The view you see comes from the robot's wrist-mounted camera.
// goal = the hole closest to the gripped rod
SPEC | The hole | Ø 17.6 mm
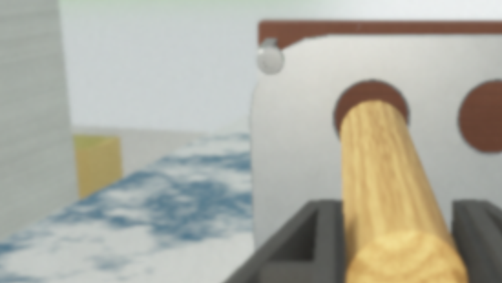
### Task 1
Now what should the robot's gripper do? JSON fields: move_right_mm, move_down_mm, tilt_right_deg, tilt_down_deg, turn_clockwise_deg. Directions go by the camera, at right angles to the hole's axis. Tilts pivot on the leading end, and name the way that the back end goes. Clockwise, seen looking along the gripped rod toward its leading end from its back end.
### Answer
{"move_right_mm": 0.0, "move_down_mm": -0.9, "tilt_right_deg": 0, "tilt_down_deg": 0, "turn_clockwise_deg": 0}
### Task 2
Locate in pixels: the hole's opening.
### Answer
(371, 118)
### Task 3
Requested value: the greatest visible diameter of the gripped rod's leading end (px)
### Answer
52 px
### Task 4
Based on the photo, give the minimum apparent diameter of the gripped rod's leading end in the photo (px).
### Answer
51 px
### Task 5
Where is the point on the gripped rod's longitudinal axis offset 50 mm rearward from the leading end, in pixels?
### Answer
(386, 194)
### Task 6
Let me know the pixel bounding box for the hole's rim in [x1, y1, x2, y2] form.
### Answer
[334, 81, 408, 154]
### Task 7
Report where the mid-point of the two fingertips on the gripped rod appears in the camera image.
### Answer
(396, 257)
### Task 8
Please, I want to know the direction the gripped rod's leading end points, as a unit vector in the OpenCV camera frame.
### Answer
[0.00, -0.32, 0.95]
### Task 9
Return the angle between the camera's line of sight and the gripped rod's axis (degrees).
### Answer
12 deg
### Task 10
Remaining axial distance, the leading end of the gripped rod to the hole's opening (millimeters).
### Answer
Unclear when looking along the axis: roughly 0 to 18 mm. A look from the side would help.
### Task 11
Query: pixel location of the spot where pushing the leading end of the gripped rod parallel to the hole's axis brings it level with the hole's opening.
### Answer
(371, 122)
